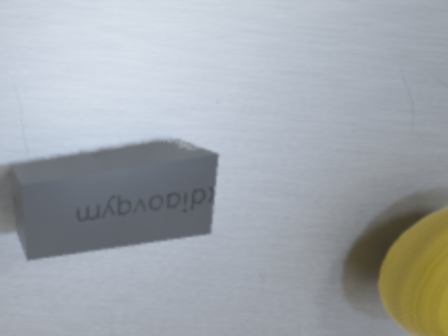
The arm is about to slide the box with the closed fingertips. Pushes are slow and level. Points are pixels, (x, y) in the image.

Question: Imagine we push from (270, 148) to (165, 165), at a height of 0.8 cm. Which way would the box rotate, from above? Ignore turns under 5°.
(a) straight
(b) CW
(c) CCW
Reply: a
